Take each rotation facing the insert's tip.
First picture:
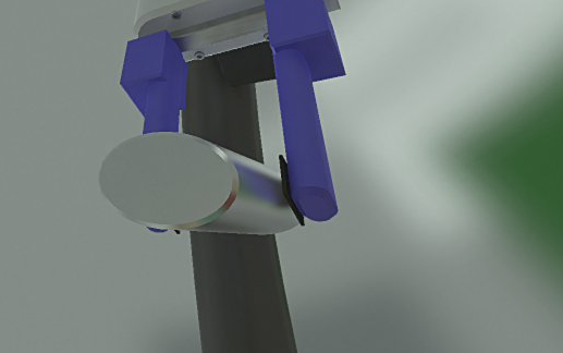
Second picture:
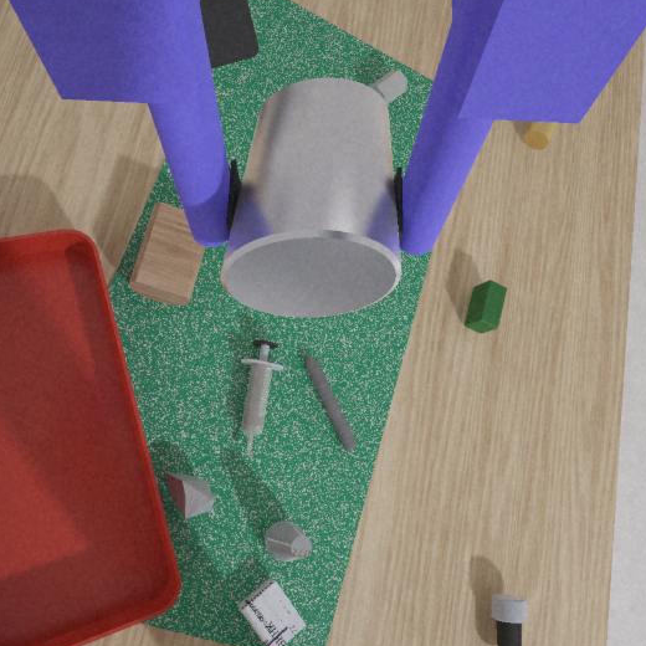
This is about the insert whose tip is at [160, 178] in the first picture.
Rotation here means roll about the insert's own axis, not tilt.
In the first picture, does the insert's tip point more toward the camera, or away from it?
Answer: Toward

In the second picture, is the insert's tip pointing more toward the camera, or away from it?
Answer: Away

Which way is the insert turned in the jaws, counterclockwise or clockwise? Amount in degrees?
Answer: Clockwise, 9.2°
